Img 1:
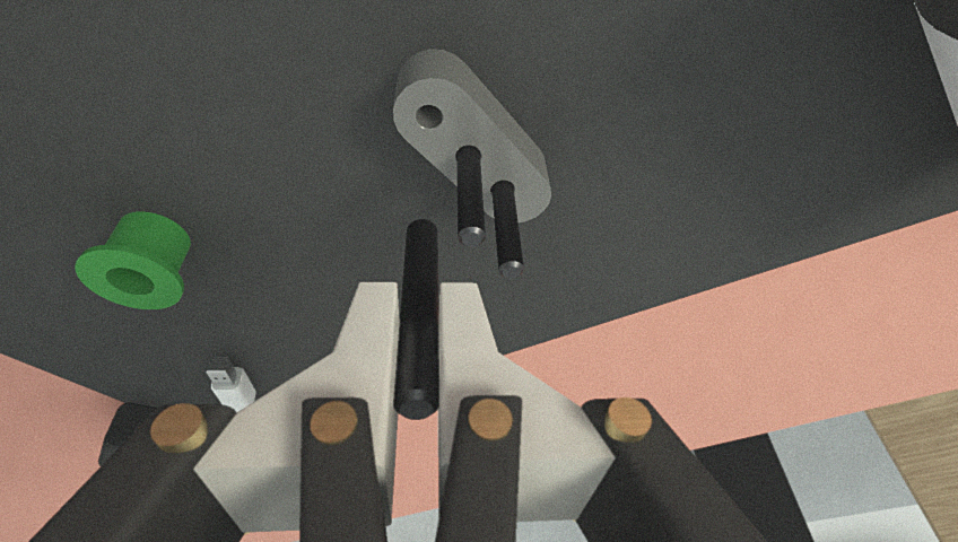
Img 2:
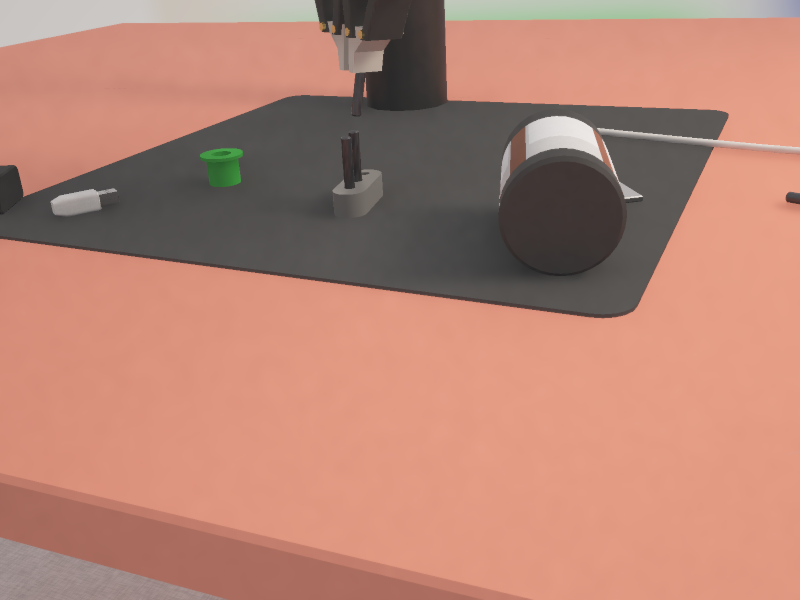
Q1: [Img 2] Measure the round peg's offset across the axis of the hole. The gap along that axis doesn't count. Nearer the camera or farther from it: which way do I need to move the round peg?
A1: Farther from it.

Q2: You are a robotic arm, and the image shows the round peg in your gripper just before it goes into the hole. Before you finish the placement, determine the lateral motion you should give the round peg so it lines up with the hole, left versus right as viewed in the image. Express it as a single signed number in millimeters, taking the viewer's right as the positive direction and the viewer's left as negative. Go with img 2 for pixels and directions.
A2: +2.4 mm

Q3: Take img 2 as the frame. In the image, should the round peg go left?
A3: No

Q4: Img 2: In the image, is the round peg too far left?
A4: Yes

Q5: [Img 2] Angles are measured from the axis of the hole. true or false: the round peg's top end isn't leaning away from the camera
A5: false

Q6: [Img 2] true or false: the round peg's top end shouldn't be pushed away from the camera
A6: true

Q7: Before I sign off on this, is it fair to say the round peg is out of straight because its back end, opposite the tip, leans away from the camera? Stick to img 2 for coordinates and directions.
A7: Yes

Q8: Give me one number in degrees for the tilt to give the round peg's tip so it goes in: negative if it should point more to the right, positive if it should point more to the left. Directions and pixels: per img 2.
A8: -10.3°
